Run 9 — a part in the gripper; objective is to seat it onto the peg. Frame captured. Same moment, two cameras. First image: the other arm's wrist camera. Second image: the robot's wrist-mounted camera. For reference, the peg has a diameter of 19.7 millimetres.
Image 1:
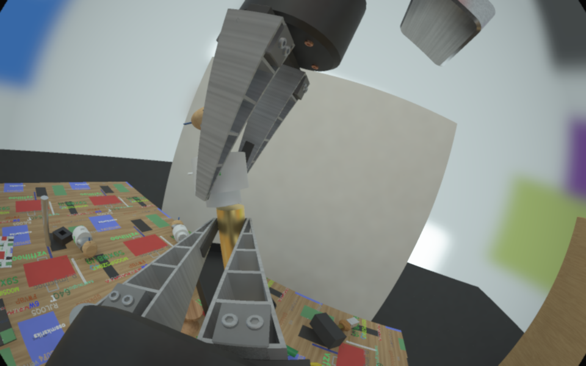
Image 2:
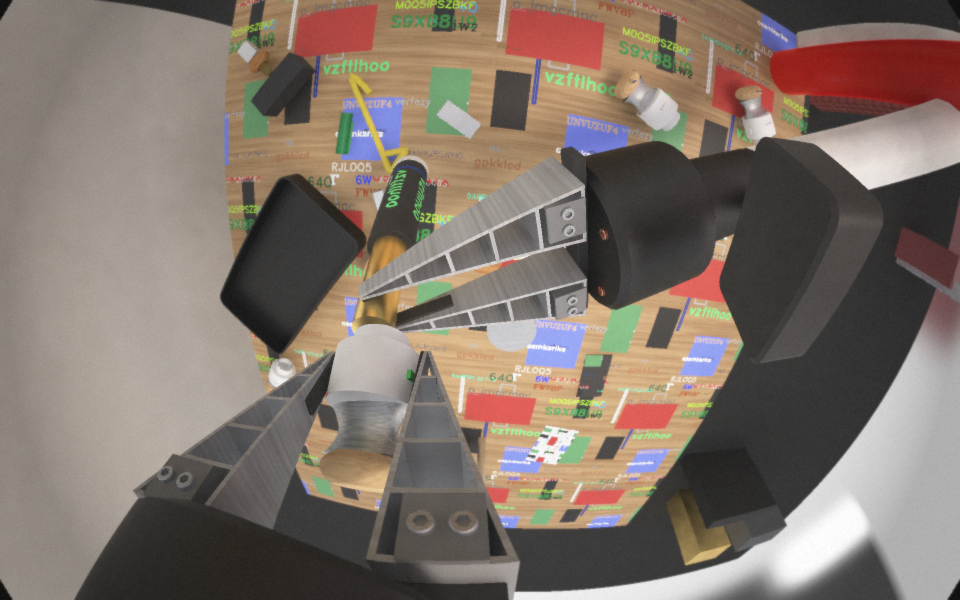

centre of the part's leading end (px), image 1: (224, 204)
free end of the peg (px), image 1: (230, 207)
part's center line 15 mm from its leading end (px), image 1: (221, 182)
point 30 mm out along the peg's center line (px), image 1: (227, 163)
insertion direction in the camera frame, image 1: [0.02, 0.99, 0.13]
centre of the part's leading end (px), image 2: (381, 338)
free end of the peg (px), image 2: (372, 330)
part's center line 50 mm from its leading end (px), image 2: (365, 449)
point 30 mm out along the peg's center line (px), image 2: (362, 390)
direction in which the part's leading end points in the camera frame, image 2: [0.00, -0.80, 0.60]
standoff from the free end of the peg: 2.9 mm
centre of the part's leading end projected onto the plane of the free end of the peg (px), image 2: (382, 333)
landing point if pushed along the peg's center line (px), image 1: (224, 208)
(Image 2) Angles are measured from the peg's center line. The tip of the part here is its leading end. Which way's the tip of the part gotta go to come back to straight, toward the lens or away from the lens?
Away
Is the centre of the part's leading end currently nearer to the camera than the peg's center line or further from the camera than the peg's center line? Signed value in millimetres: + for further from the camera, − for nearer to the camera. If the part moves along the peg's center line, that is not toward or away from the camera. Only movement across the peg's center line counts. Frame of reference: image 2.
0.8
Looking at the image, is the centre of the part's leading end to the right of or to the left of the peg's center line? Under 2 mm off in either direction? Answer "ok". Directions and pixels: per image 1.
left
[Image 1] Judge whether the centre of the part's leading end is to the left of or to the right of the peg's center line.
left
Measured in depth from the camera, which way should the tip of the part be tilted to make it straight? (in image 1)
Away from the camera
